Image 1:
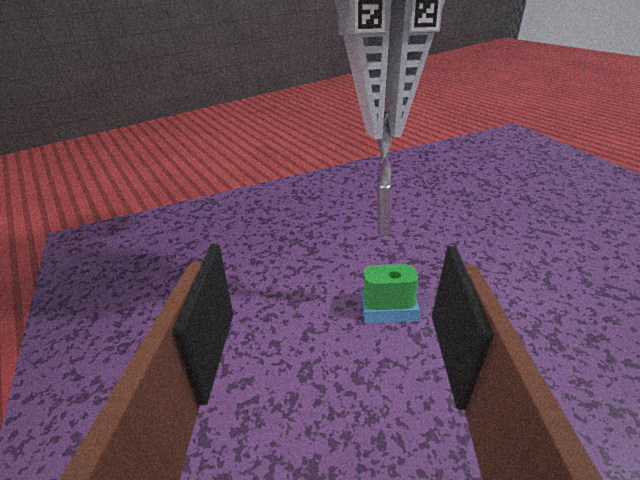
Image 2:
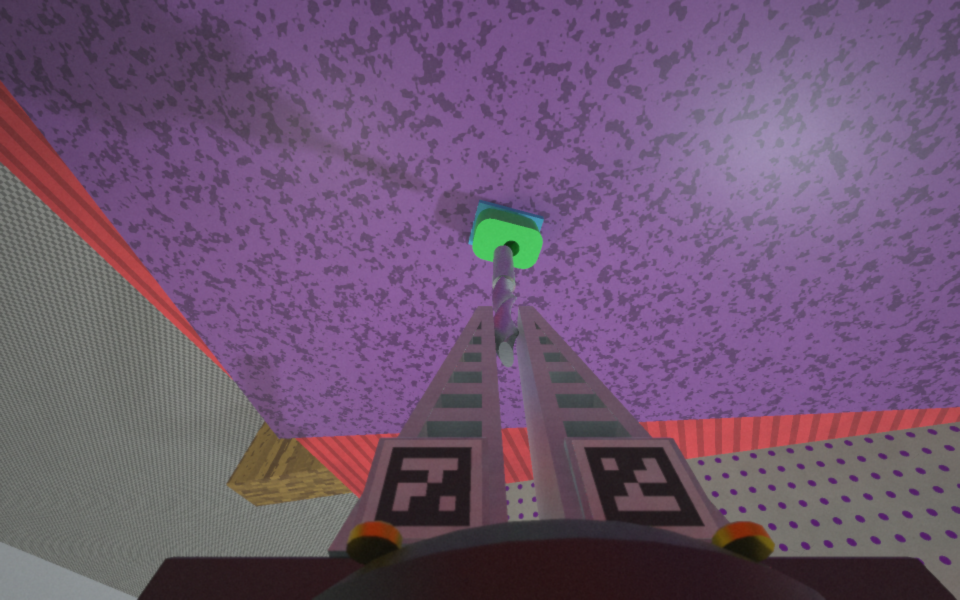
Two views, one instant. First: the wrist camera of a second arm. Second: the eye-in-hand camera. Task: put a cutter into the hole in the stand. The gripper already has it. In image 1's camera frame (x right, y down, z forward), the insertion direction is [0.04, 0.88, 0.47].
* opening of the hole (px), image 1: (394, 274)
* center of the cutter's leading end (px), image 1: (383, 234)
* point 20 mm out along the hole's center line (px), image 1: (395, 249)
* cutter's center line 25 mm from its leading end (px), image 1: (384, 198)
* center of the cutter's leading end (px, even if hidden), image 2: (502, 253)
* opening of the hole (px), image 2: (511, 248)
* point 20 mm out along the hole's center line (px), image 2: (513, 262)
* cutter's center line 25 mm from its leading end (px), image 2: (503, 276)
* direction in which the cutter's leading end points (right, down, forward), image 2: [0.04, -0.46, 0.89]
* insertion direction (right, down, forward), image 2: [0.01, -0.46, 0.89]
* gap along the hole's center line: 28 mm
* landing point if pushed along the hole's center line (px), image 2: (500, 234)
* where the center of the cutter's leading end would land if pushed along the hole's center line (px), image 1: (382, 270)
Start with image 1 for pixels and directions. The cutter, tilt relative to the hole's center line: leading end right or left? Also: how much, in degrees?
1° right
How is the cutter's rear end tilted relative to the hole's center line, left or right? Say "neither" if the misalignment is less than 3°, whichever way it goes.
neither
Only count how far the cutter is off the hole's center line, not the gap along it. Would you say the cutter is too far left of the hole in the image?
Yes
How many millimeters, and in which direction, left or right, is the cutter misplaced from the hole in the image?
8 mm, left
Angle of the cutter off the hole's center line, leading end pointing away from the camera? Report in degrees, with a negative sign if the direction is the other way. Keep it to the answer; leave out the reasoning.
1
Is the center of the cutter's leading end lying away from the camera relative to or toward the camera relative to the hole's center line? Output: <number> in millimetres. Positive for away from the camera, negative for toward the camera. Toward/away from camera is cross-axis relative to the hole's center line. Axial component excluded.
5
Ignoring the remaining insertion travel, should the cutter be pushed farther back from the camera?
No.
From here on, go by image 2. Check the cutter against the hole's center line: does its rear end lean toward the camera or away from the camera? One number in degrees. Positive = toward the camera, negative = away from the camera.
0
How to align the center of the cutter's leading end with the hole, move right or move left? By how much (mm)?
4 mm right
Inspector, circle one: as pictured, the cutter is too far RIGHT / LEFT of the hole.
Left
